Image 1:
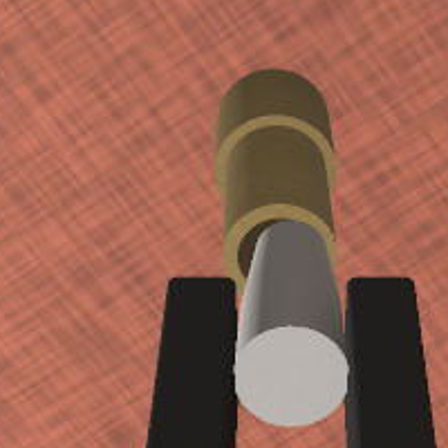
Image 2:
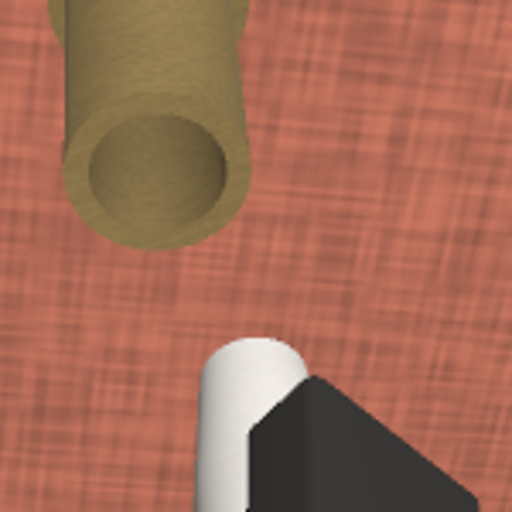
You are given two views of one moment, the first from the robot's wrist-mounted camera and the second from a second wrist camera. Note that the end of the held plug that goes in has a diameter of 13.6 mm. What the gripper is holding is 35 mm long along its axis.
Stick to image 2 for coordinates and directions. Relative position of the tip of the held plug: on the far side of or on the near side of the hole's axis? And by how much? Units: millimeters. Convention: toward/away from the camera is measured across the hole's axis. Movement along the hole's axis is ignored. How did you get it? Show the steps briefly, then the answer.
Image 2: leading end at (253, 382), hole at (158, 173)
Image 1: leading end at (291, 252), hole at (279, 256)
Let g be the gap along the axis, d the offset away from image 2's camera, and s the offset to the right in image 2
s ≈ 7.7 mm
In image 2 it looks 20.3 mm out along the axis: 0.54 g + 0.84 d - 0.03 s = 20.3
In image 1 it looks -0.6 mm out along the axis: 0.44 g - 0.61 d - 0.66 s = -0.6
Solving: g = 23.3 mm, d = 9.5 mm
Answer: 9.5 mm to the far side
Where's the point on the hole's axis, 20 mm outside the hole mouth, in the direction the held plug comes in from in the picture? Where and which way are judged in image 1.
(282, 314)
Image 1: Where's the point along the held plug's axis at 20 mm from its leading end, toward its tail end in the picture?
(291, 318)
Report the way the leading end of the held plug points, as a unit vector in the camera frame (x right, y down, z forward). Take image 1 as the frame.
[0.00, -0.40, 0.92]
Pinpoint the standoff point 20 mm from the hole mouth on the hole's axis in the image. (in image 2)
(164, 288)
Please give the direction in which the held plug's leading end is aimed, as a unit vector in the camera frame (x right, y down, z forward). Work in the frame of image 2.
[-0.09, -0.57, 0.82]
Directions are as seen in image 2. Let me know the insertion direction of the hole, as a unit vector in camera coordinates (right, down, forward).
[-0.07, -0.59, 0.80]
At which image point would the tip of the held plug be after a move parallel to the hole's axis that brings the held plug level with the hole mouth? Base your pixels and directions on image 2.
(239, 243)
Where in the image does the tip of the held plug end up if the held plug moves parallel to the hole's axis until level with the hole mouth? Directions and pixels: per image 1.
(287, 189)
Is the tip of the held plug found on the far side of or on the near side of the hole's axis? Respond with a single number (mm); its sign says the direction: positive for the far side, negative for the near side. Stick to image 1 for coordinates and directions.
-12.0
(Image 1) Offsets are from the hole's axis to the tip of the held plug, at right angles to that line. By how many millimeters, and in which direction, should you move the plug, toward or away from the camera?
12.0 mm away from the camera
